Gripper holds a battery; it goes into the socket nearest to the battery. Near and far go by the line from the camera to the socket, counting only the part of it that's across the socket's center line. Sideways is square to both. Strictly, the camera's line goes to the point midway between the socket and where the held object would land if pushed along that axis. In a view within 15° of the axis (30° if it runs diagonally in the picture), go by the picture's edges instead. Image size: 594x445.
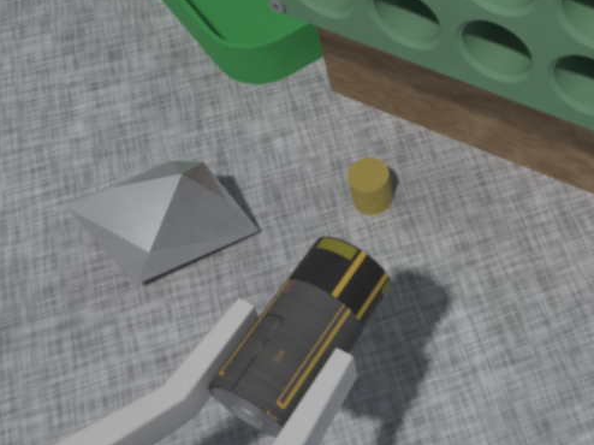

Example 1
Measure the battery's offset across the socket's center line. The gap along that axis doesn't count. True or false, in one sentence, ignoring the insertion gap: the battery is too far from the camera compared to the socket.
True, it is too far from the camera.
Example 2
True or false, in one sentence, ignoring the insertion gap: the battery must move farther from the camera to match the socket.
False, it must not move farther from the camera.
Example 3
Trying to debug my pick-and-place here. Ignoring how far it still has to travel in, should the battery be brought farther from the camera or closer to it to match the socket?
Closer
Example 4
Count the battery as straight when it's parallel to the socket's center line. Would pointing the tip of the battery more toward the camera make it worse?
No
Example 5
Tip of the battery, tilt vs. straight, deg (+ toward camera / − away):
-2°
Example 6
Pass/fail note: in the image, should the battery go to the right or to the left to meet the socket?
To the right
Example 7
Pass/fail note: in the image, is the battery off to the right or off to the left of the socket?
Off to the left
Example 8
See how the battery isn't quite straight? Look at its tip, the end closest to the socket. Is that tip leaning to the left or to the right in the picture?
Right
